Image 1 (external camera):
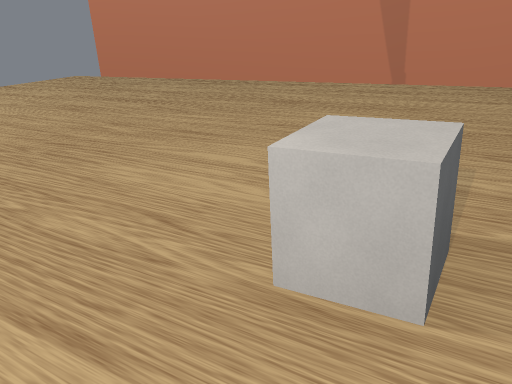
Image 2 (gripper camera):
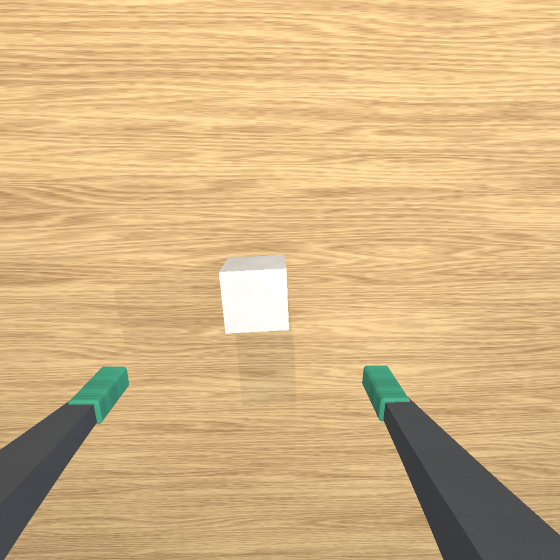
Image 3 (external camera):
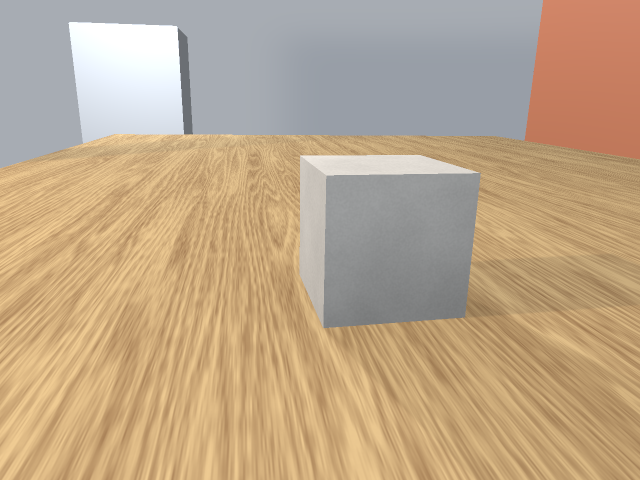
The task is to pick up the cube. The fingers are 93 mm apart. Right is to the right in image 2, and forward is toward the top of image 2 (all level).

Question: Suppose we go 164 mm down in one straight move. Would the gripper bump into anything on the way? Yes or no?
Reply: Yes
